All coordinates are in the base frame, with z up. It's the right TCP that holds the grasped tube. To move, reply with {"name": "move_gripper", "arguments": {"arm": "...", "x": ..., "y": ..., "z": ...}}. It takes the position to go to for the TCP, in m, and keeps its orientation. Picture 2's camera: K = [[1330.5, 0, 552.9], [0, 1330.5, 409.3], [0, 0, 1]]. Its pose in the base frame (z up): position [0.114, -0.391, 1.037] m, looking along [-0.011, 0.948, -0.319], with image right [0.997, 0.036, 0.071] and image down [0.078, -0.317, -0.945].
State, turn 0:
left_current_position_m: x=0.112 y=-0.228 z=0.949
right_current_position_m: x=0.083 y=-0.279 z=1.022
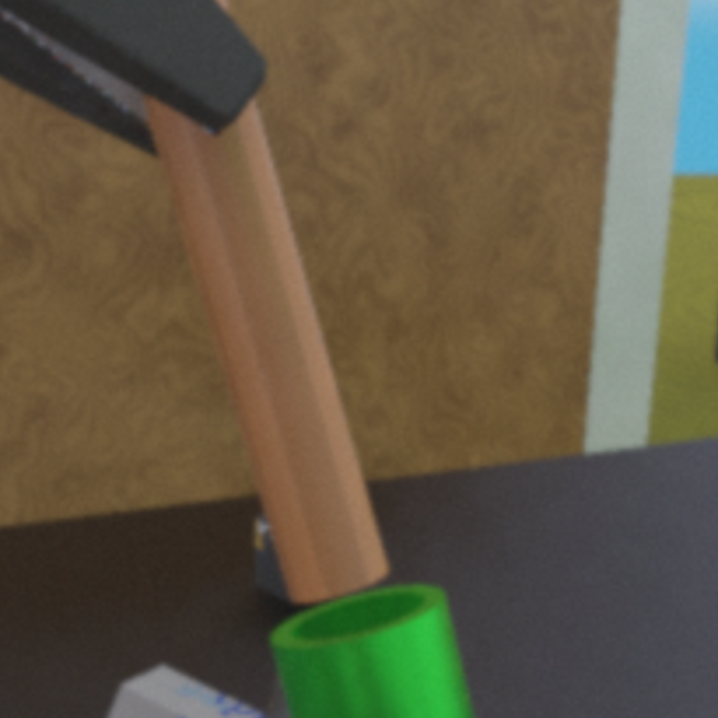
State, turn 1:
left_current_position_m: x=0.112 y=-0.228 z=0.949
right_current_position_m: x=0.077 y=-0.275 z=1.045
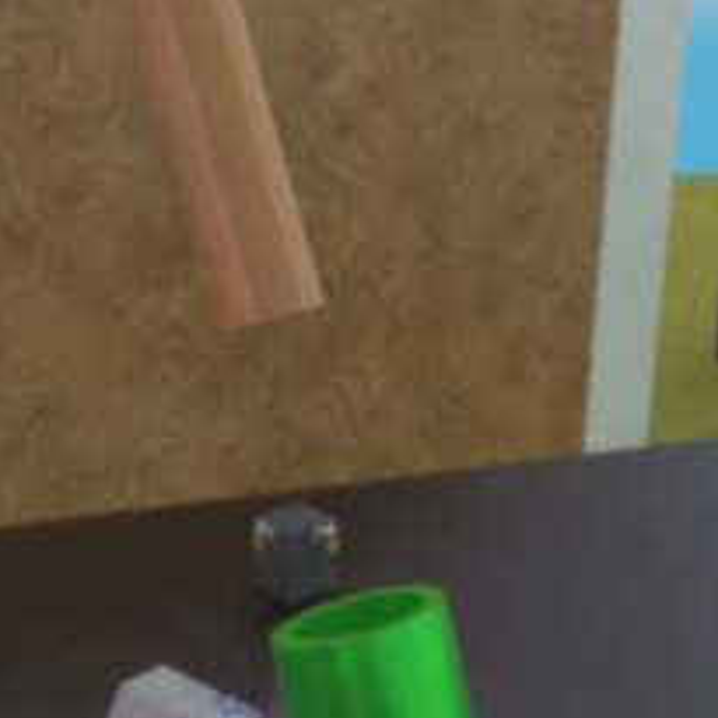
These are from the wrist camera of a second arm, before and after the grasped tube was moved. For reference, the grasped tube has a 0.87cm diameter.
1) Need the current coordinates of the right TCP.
x=0.077 y=-0.275 z=1.045
